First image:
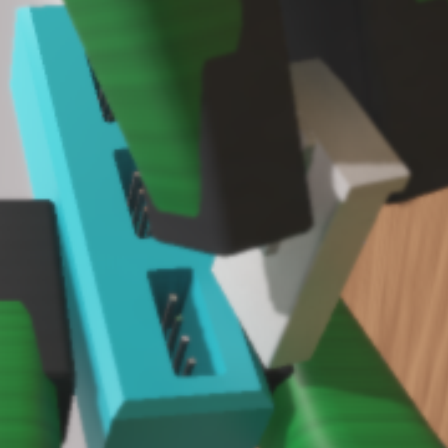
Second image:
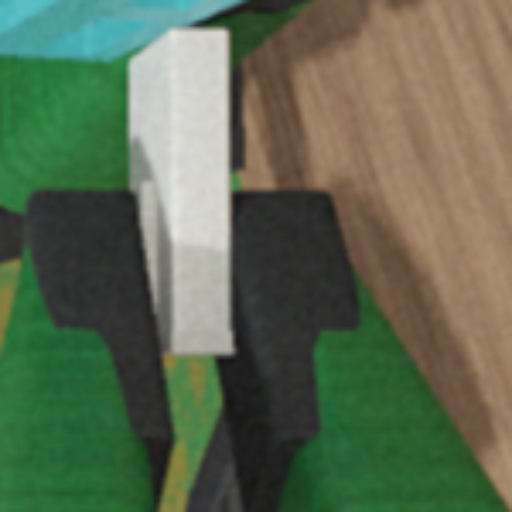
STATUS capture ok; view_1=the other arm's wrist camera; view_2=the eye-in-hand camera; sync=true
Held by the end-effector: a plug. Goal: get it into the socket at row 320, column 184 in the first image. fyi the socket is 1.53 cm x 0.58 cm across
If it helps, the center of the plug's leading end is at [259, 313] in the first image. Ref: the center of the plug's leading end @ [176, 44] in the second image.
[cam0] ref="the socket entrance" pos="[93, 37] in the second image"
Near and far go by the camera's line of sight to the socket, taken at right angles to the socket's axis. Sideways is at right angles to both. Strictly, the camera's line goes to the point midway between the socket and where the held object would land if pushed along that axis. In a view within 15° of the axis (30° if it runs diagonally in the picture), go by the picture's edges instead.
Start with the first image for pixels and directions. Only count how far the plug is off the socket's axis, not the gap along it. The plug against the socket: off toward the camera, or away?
away

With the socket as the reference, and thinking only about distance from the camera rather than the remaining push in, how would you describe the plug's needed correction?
Closer to the camera

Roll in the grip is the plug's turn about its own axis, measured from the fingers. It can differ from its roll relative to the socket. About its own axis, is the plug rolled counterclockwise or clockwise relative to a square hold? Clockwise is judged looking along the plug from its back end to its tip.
clockwise

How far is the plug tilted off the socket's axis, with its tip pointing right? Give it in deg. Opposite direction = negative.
0.0

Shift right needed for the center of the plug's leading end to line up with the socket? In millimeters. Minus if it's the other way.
-7.5

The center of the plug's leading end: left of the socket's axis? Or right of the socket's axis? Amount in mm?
right, 7.5 mm

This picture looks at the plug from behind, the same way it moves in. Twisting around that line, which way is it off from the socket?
Counterclockwise.

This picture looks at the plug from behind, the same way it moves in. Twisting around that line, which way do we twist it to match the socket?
Clockwise.

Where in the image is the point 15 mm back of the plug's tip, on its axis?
[294, 225]

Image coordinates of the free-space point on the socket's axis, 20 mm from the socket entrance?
[222, 199]

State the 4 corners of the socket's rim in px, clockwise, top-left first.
[145, 270], [193, 266], [227, 374], [175, 378]

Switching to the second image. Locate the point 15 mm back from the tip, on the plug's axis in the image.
[177, 199]

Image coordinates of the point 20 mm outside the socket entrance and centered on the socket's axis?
[93, 247]

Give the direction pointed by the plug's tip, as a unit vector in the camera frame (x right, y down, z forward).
[0.00, -1.00, 0.04]

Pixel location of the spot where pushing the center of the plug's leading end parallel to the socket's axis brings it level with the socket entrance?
[176, 42]

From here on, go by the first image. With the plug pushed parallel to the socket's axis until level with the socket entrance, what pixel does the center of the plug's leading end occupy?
[259, 314]
